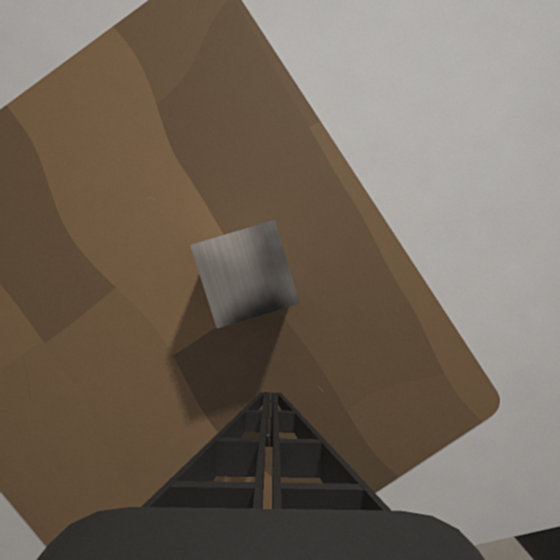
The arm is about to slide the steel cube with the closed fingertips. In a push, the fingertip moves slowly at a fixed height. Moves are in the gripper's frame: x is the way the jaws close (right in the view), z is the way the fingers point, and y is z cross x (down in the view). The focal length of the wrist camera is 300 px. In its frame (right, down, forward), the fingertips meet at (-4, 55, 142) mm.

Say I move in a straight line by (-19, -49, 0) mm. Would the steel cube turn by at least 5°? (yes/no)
yes

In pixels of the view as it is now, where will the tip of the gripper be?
(231, 292)

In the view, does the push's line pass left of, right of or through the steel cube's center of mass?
Left of it

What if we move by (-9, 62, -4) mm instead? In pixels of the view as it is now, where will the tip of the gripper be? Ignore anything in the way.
(247, 525)

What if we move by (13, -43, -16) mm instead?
(303, 313)
